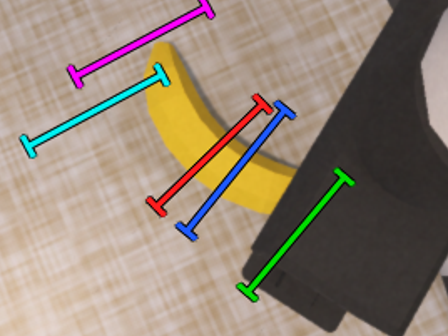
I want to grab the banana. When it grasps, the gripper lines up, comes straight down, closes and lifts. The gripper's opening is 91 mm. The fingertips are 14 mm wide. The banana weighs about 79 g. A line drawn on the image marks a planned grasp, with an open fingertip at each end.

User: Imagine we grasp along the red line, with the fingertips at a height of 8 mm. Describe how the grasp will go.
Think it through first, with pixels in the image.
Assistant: Open fingertips: (156, 206) and (262, 103)
Way in: clear.
The fingers overlap it by 21 mm from their tips.
Width at the pads: 34 mm
Once gripped, the pads press on it about 5° from head-on.
Weight: about 79 g
Center of mass: (218, 145), 8 mm horizontally from the middle of where it's gripped
The pads can hold that.
Answer: It's held firmly, and lifts cleanly.
